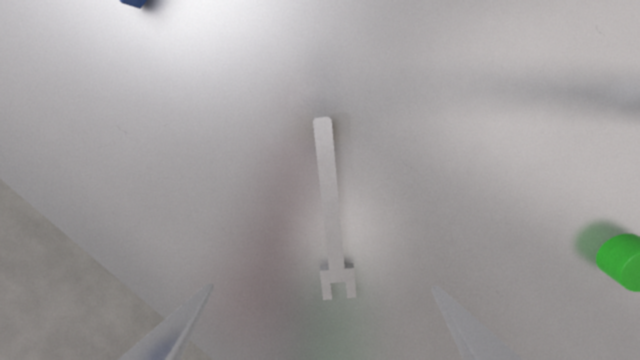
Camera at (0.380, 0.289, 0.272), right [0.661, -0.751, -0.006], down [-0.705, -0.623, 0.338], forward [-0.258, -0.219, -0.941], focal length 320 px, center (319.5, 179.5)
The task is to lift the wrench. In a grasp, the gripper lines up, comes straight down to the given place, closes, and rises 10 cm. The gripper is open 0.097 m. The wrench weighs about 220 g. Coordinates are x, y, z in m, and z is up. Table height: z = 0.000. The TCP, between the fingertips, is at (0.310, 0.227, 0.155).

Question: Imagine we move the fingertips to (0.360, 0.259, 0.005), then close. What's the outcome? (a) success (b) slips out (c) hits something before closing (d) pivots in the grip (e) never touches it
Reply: e

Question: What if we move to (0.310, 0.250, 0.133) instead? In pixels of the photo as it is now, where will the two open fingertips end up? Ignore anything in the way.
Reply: (188, 231) and (384, 232)

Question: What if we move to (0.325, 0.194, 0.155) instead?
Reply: (291, 306) and (504, 308)

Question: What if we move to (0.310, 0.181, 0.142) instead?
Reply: (294, 319) and (484, 321)
